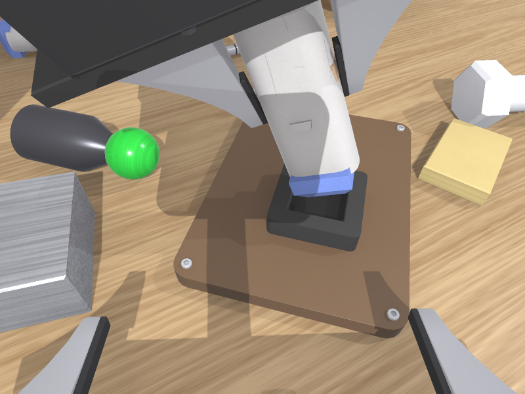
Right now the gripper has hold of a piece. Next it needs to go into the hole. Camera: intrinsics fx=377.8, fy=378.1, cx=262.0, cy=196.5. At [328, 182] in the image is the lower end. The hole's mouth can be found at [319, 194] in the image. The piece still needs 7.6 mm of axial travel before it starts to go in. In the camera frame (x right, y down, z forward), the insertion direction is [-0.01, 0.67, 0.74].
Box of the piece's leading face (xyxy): [308, 168, 349, 197]
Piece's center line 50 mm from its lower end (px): [289, 62]
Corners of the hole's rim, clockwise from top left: [297, 169], [351, 180], [344, 221], [285, 209]
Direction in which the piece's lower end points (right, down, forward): [0.35, 0.72, 0.60]
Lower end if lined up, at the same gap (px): [322, 181]
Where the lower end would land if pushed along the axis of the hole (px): [326, 195]
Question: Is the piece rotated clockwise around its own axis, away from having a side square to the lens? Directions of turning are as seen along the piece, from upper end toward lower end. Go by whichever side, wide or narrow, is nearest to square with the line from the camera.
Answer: Yes
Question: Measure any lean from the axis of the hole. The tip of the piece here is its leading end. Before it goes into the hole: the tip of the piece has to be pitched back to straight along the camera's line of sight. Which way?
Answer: Away from the lens
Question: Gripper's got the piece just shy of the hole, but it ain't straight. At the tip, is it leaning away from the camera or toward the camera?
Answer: Toward
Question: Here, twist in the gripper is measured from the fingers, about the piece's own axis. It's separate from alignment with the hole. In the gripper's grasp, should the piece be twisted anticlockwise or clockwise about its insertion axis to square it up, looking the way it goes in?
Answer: Anticlockwise
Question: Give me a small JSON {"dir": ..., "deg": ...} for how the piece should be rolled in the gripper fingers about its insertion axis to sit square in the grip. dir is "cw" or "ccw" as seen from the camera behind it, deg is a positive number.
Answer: {"dir": "ccw", "deg": 16}
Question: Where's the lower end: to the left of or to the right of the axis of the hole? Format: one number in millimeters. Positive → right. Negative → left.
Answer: 2.7
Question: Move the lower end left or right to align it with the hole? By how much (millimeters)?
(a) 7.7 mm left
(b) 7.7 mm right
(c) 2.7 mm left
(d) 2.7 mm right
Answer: c
